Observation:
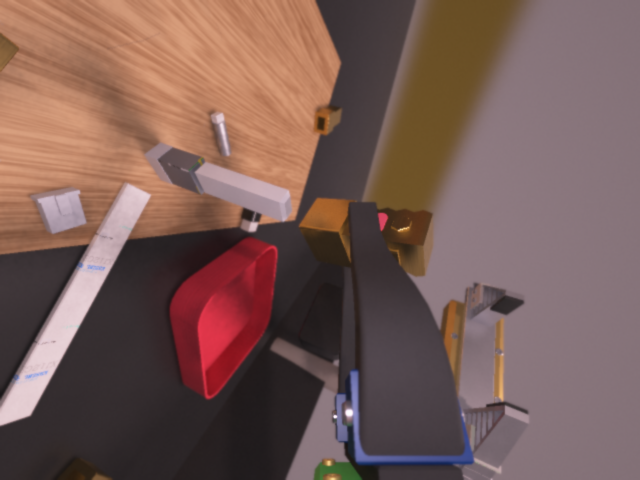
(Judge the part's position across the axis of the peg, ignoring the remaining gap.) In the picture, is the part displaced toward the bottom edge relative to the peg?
Yes
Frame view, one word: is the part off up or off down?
down
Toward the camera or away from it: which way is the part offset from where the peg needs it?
Toward
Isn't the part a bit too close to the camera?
Yes
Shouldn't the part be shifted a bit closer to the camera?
No
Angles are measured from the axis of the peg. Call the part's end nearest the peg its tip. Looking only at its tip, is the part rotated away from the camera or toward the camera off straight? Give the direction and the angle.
Away from the camera, 17°
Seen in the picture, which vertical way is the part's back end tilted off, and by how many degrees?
Up, 11°
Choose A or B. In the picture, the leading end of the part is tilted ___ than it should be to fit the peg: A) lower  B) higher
A
